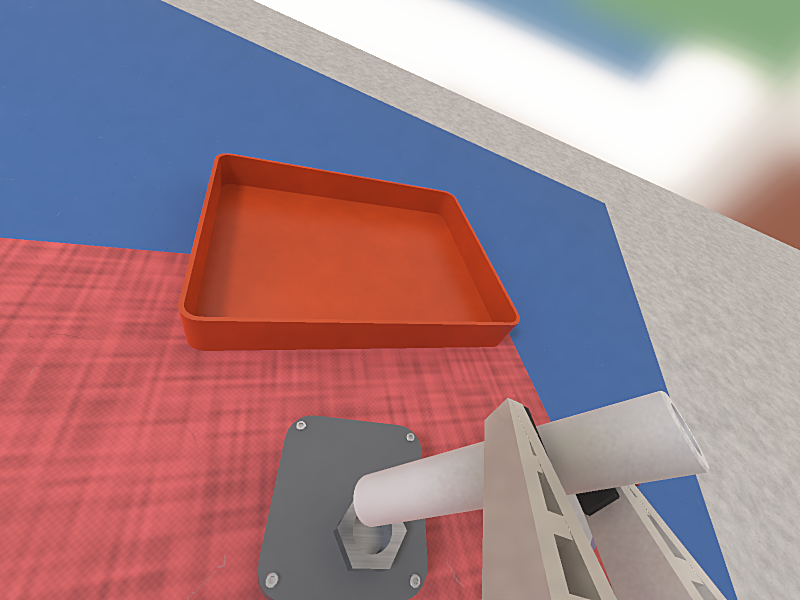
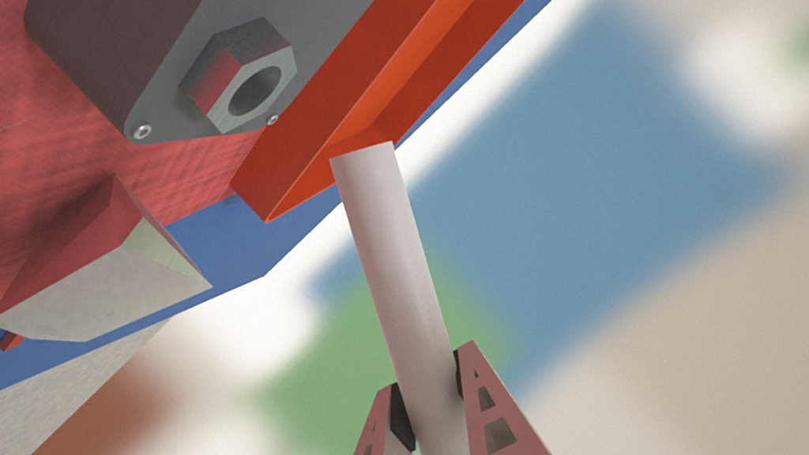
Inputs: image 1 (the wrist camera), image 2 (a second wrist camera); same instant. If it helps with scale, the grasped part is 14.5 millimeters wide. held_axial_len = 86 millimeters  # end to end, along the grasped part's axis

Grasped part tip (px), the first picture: x=371, y=499
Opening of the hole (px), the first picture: x=372, y=529
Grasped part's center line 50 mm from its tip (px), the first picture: x=511, y=468
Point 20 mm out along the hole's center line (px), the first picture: x=387, y=518
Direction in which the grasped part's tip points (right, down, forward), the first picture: [-0.72, 0.46, 0.52]
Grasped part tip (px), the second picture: x=360, y=150
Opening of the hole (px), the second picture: x=255, y=91
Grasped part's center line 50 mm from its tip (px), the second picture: x=422, y=356
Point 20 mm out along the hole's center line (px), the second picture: x=318, y=158
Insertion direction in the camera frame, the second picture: [-0.69, -0.73, 0.00]
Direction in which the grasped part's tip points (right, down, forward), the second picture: [-0.28, -0.95, -0.15]
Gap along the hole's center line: 24.8 mm
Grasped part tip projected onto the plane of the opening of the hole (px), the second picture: x=283, y=68
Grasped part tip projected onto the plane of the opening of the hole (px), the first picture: x=355, y=515
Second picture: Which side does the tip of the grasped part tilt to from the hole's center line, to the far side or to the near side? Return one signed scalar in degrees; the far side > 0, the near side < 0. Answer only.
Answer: -9
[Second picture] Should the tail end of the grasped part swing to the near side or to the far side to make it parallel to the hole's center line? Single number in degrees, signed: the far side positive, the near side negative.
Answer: -9
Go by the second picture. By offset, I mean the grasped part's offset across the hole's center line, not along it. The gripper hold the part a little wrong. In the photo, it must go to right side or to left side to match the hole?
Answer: Left side
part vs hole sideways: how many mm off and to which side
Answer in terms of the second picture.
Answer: 7.9 mm, right
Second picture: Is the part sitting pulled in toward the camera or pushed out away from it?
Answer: Pushed out away from the camera, 1.2 mm.
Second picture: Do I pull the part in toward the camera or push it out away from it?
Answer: Pull it in toward the camera, 1.2 mm.
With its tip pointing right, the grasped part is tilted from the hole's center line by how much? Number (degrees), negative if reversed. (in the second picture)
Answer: 27
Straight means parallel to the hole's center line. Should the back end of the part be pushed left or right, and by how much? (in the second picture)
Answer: Right, 27°
